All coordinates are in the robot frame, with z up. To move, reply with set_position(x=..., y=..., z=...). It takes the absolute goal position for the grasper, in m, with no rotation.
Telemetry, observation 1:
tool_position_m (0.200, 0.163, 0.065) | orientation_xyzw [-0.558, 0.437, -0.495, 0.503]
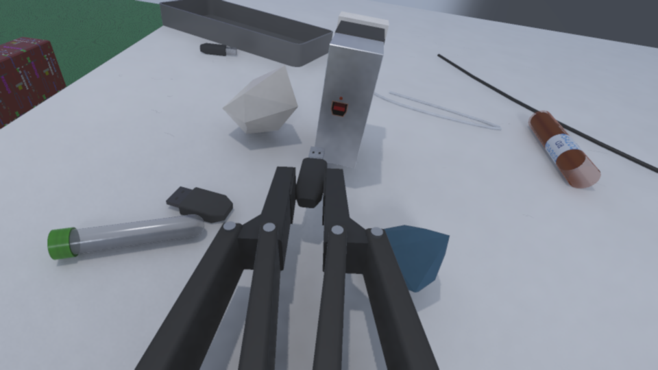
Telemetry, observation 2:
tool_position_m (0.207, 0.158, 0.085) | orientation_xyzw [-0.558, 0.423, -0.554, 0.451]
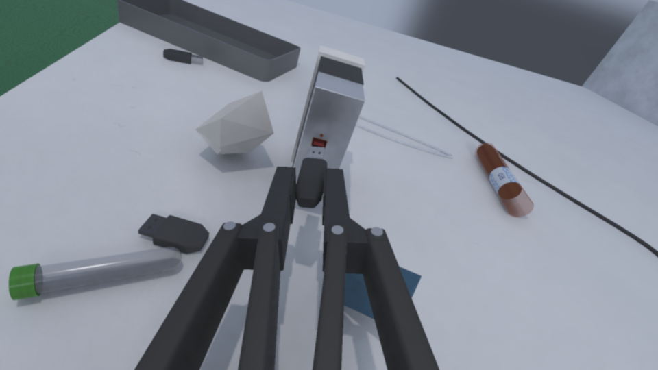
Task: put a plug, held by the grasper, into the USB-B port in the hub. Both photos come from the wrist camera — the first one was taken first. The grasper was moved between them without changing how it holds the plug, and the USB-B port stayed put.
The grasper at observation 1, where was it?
(0.200, 0.163, 0.065)
